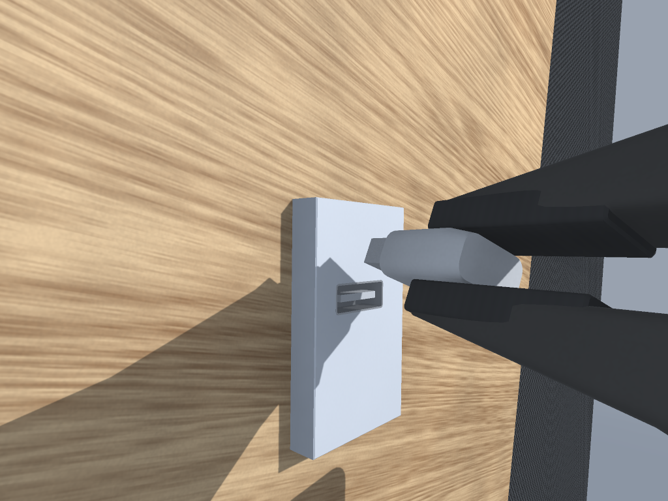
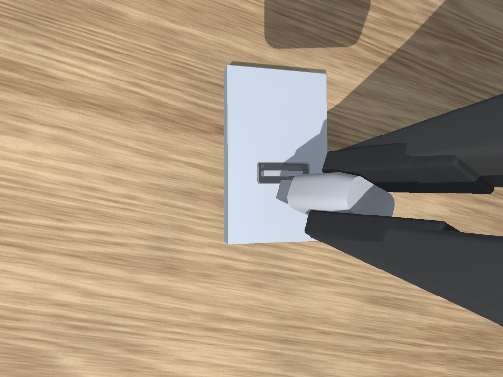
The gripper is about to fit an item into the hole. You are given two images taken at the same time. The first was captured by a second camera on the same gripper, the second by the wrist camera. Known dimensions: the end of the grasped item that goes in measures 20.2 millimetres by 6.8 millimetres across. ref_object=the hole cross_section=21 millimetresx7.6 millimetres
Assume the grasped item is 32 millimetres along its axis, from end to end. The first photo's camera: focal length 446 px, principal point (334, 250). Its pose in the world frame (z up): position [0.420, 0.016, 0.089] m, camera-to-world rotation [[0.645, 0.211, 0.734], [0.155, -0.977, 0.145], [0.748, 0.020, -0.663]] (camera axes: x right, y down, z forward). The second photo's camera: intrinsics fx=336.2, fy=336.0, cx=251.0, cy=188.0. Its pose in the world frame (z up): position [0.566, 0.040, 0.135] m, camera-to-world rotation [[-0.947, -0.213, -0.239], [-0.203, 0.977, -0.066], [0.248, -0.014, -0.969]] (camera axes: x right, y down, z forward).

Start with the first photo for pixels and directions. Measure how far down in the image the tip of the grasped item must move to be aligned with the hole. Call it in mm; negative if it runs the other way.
10
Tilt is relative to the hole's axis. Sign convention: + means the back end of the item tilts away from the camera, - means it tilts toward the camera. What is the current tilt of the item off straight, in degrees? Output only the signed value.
-17
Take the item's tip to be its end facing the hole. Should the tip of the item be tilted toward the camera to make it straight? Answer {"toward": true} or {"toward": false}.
{"toward": true}
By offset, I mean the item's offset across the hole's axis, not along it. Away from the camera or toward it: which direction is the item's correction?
Away from the camera.
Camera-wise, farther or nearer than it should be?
Nearer
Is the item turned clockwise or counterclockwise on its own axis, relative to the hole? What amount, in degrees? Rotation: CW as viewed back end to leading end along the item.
clockwise, 21°
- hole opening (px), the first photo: (360, 296)
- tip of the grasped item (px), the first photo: (395, 263)
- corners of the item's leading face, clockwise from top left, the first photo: (371, 238), (424, 264), (418, 287), (363, 262)
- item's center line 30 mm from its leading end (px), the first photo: (485, 267)
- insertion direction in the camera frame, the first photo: [-0.75, -0.02, 0.66]
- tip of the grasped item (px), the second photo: (299, 199)
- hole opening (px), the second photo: (284, 173)
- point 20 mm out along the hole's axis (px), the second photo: (304, 169)
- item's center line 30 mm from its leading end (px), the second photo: (366, 202)
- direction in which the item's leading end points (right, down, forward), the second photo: [-0.52, 0.00, 0.85]
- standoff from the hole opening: 13 mm
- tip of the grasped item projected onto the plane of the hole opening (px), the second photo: (286, 198)
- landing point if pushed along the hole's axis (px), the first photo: (359, 262)
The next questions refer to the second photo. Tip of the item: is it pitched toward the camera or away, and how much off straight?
Toward, 17°
